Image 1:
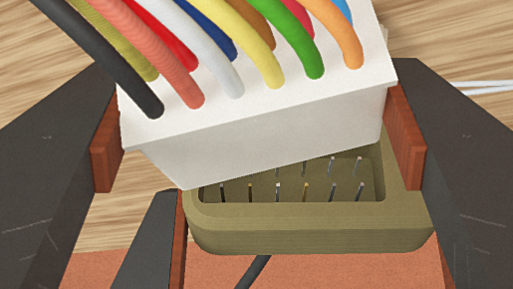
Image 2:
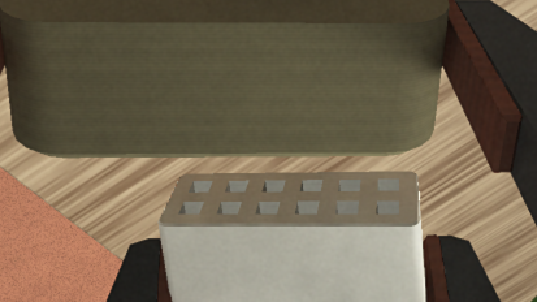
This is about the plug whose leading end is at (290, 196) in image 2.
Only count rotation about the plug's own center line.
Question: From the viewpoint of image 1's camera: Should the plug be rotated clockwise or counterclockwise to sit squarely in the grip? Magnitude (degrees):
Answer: Clockwise, 12°

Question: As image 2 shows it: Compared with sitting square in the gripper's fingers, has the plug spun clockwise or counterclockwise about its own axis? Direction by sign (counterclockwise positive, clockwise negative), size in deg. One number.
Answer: -12

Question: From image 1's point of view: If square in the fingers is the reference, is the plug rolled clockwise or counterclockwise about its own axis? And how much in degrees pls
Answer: Counterclockwise, 12°

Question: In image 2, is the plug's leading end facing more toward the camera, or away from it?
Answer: Toward

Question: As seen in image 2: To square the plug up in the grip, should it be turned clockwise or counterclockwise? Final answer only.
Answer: Counterclockwise
